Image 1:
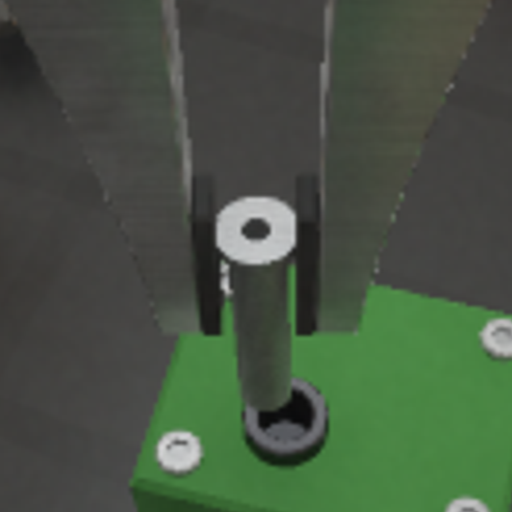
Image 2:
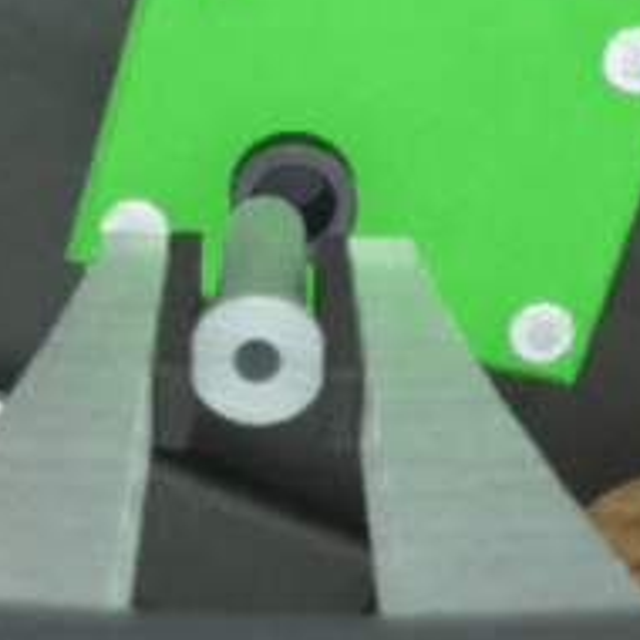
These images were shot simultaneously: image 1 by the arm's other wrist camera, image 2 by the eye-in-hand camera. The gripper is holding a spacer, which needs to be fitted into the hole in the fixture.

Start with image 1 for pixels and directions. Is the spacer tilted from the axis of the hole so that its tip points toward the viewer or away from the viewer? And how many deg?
5° toward
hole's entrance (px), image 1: [285, 413]
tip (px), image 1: [265, 388]
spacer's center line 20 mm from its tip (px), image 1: [260, 295]
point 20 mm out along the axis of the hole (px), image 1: [285, 340]
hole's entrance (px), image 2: [293, 207]
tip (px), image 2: [264, 233]
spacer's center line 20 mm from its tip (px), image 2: [260, 306]
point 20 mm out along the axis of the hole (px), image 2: [298, 294]
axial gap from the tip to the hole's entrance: 7 mm
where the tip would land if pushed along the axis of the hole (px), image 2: [264, 205]
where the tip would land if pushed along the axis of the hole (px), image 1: [266, 412]
